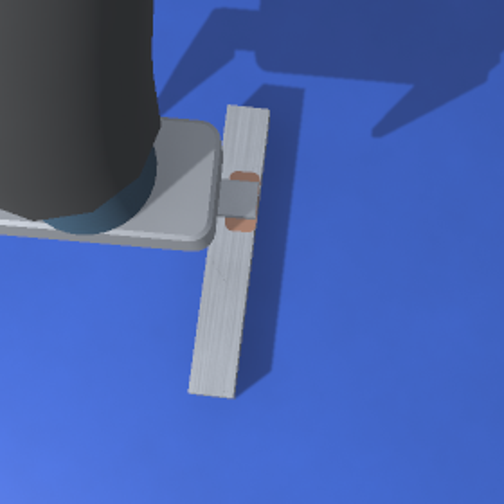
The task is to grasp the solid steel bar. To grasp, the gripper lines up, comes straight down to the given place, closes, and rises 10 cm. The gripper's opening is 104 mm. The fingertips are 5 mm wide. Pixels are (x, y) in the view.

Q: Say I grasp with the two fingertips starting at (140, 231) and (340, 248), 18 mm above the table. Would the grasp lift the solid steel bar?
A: Yes
